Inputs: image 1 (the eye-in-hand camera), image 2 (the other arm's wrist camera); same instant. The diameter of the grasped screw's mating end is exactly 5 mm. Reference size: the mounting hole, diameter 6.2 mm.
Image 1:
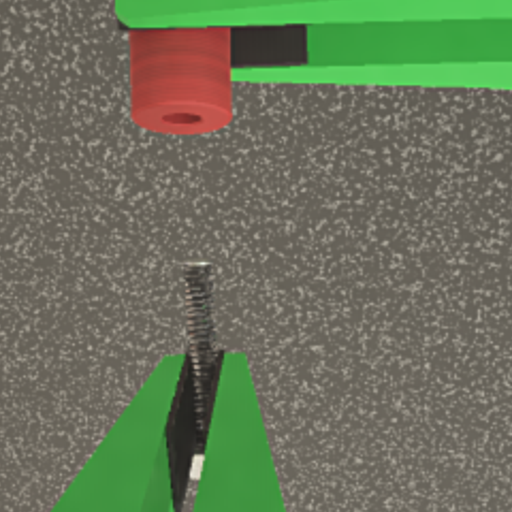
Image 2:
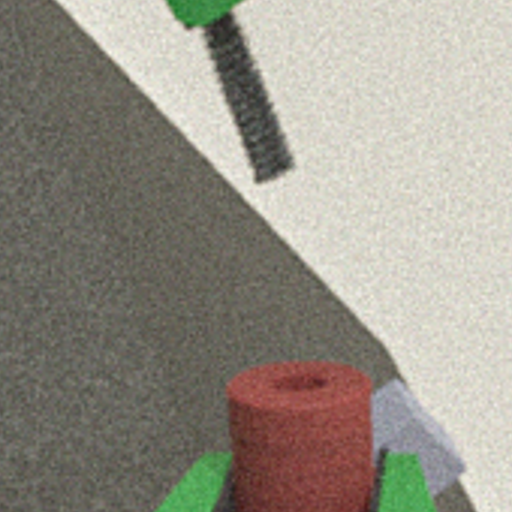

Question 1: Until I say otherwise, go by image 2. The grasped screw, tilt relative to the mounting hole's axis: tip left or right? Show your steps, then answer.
Tip at x=277, y=175
10 mm back along its center line: x=237, y=73
If it were straight, that would be at x=270, y=66
The difference has a component of 32.9 px left
At about 10.56 px/mm, that's 32.9 / 10.56 = 3.1 mm
Its rear end leans asin(3.1 / 10) = 18° that way, so its tip points right
So: right
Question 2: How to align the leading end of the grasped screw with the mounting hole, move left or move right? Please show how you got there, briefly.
Tip at x=277, y=175, mounting hole at x=298, y=381
Gap along the axis ≈ 21.6 mm
Pushed straight in, it lands at x=290, y=387
Its miss has a component of 8.4 px left
Scale that way ≈ 9.43 px/mm
Offset = 8.4 / 9.43 = 0.9 mm
So: right
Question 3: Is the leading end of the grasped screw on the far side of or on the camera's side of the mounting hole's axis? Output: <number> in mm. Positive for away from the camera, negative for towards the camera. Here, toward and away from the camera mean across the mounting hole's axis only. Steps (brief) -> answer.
Image 2: tip at x=277, y=175, mounting hole at x=298, y=381
Image 1: tip at x=197, y=260, mounting hole at x=182, y=120
Let g be the gap along the axis, d the offset away from image 2's camera, and s the offset to the right in image 2
s ≈ -0.9 mm
In image 2 it looks 20.0 mm out along the axis: 0.95 g + 0.31 d = 20.0
In image 1 it looks 1.8 mm across the axis (right is positive): -0.98 d - 0.19 s = 1.8
Solving: g = 21.6 mm, d = -1.7 mm
So: -1.7
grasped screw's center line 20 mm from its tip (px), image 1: x=205, y=384
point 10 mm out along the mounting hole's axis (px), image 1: x=183, y=185
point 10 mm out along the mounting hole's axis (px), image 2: x=292, y=288
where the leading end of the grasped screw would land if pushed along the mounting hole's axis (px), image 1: x=193, y=121
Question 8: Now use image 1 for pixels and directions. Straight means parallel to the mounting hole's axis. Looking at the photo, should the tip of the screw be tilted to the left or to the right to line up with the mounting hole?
To the right.
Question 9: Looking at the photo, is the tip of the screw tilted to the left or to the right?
To the left.
